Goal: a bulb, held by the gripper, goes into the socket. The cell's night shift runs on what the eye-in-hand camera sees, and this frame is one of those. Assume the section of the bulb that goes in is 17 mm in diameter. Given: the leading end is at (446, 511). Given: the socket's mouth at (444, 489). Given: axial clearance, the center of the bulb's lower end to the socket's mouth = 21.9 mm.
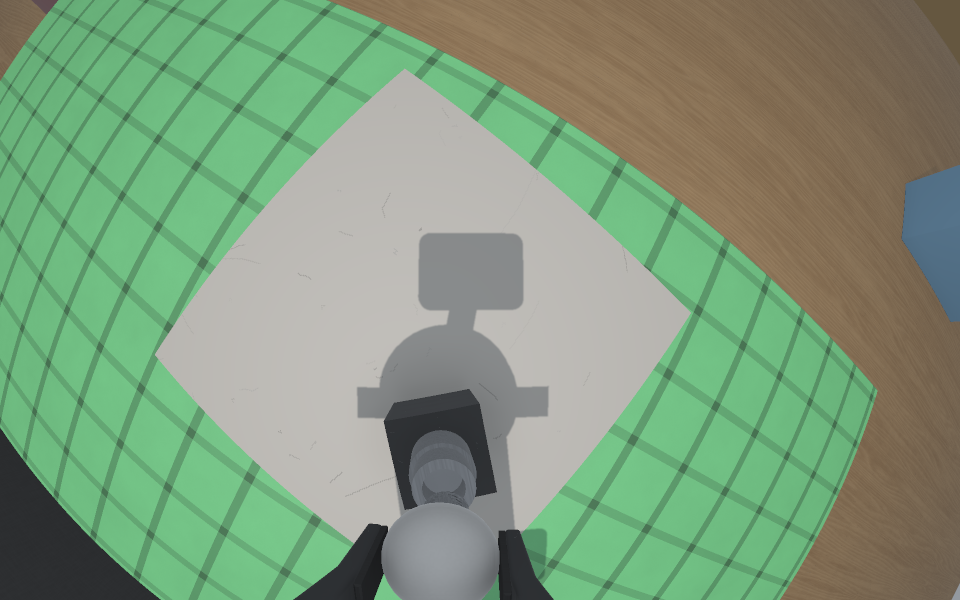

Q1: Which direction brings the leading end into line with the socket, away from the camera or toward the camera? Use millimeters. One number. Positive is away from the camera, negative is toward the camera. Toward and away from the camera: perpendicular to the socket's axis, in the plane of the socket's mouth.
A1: -1
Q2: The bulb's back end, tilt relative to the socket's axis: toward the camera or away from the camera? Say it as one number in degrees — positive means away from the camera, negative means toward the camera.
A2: -2
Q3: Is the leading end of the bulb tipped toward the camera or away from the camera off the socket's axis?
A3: away
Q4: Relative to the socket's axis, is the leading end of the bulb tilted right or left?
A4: right
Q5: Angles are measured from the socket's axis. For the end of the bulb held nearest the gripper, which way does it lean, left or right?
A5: left
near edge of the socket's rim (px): (442, 468)
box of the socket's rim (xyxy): [422, 468, 465, 508]
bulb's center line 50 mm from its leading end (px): (438, 581)
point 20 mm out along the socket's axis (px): (445, 507)
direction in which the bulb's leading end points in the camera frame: [-0.03, 0.12, 0.99]
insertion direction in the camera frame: [-0.11, 0.08, 0.99]
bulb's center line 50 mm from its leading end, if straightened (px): (454, 586)
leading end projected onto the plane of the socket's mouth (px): (444, 490)
